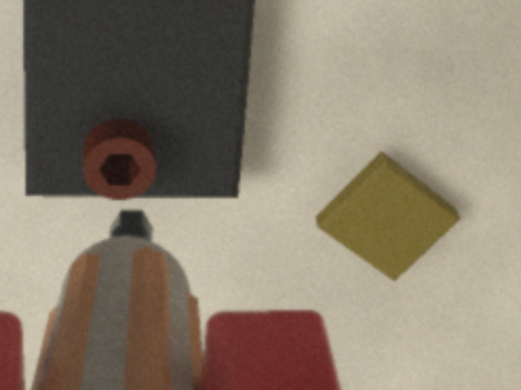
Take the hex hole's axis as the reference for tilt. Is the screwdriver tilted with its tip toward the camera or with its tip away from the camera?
It's tilted 17° with its tip away from the camera.
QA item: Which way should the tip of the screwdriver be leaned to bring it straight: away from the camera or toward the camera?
The tip should be leaned 17° toward the camera.
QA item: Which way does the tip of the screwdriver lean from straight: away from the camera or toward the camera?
The tip leans 17° away from the camera.
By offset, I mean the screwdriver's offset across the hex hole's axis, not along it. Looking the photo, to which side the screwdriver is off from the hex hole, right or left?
Right
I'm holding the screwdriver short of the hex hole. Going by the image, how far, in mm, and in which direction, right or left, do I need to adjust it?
1.7 mm, left
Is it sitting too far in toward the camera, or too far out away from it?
Too far in toward the camera
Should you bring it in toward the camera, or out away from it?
Out away from it
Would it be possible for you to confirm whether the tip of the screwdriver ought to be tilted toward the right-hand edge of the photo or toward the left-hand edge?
It ought to be tilted toward the left-hand edge.
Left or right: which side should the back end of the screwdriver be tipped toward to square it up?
Right
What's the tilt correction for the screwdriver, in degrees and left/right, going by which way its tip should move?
2° left
